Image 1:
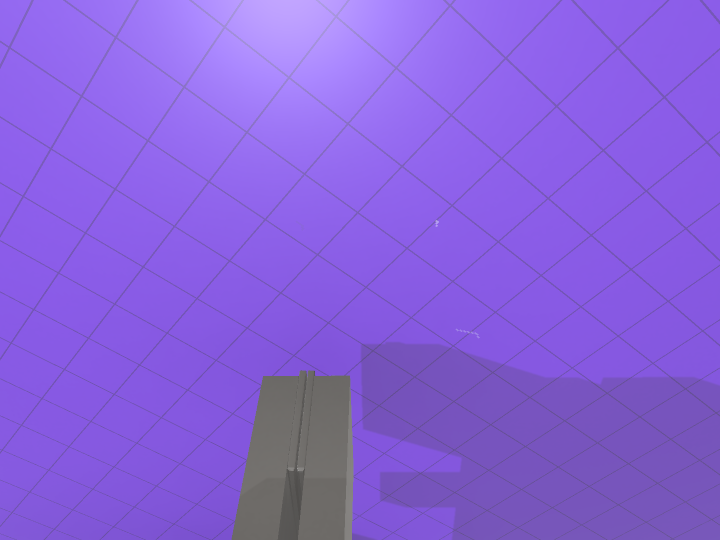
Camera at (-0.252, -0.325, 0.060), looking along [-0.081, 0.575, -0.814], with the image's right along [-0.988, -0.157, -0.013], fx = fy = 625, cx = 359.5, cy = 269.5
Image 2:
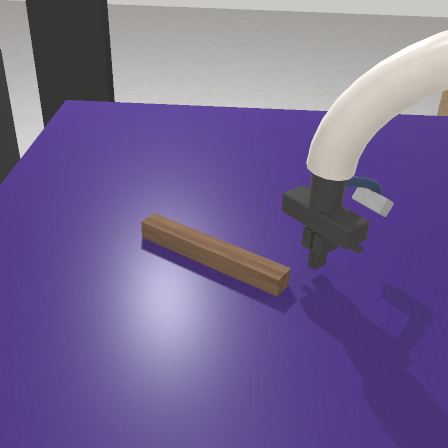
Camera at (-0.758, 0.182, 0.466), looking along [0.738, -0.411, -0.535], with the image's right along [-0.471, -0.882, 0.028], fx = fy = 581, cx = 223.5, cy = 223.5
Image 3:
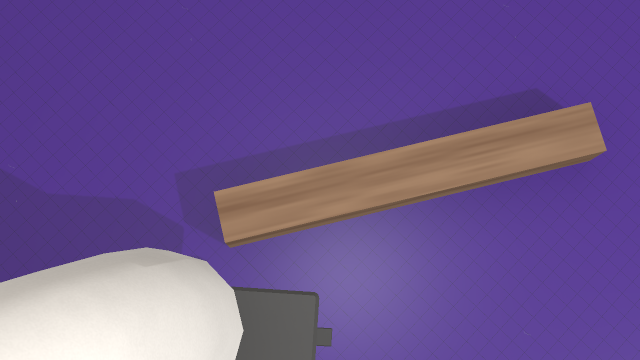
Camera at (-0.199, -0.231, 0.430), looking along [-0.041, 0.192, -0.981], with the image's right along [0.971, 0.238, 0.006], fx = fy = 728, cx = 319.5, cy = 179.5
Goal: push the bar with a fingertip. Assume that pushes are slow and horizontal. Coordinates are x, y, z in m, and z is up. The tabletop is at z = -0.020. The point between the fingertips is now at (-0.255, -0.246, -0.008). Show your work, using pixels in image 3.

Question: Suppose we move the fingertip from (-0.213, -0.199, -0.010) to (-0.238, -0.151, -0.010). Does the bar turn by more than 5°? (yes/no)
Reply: Center of mass: (408, 175)
Path: (305, 266) to (285, 182)
Looking along the push, its line passes 0.074 m left of the center of mass.
Pushing on the left turns it clockwise.
Answer: yes
